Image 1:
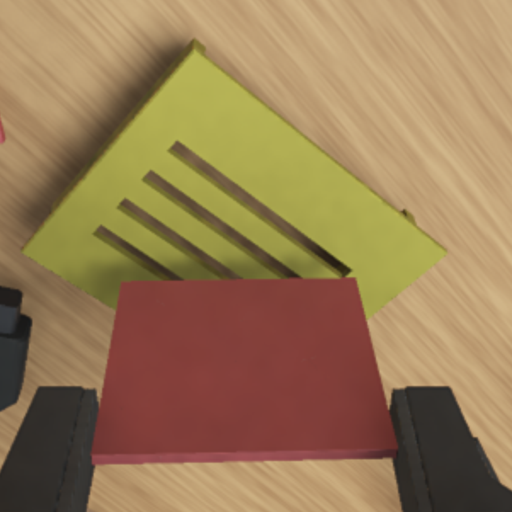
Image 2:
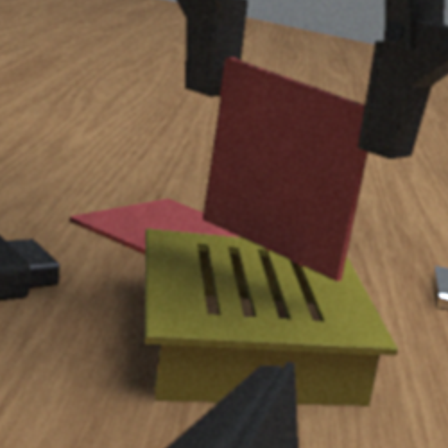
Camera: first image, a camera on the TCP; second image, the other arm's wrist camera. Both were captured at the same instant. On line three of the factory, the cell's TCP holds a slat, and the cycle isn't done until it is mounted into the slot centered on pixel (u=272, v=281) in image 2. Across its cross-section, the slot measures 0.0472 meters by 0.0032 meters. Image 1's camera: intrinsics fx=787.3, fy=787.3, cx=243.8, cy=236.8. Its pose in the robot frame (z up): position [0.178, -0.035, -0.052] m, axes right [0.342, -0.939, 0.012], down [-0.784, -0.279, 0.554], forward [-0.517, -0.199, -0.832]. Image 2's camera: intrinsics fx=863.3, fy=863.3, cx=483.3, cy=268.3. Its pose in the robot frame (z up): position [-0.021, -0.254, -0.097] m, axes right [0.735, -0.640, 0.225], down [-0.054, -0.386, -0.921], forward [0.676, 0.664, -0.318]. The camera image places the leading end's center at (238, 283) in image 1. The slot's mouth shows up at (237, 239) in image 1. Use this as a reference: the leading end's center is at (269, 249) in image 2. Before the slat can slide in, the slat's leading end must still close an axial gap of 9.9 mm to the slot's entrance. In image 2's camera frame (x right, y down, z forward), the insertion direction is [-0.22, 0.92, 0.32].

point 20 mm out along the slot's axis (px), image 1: (238, 300)
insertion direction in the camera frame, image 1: [-0.01, -0.55, 0.83]
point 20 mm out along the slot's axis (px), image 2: (284, 210)
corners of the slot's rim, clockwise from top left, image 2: (257, 248), (268, 249), (291, 319), (278, 318)
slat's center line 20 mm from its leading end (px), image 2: (282, 176)
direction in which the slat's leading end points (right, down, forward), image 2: [-0.24, 0.92, 0.32]
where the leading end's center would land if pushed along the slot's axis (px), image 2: (263, 284)
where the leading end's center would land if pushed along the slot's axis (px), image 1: (238, 254)
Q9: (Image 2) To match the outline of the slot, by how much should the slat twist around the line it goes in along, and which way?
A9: Clockwise, 41°.
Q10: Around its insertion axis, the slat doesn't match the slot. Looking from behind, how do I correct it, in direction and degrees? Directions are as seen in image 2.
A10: Clockwise by 41°
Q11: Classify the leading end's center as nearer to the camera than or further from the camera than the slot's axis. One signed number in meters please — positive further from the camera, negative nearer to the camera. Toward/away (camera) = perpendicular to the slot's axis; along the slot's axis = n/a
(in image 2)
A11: -0.003
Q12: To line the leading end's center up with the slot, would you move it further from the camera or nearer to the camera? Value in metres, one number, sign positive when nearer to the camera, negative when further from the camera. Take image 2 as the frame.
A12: -0.003
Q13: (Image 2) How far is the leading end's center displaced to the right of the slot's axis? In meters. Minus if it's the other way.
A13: -0.002
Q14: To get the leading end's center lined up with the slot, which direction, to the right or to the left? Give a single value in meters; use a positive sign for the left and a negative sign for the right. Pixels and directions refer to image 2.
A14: -0.002
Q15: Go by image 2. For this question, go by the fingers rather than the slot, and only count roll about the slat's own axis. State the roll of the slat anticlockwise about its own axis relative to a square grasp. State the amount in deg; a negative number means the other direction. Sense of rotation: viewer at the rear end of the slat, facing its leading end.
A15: 0
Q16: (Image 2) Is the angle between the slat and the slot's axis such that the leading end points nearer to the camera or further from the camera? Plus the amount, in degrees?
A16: 0 degrees
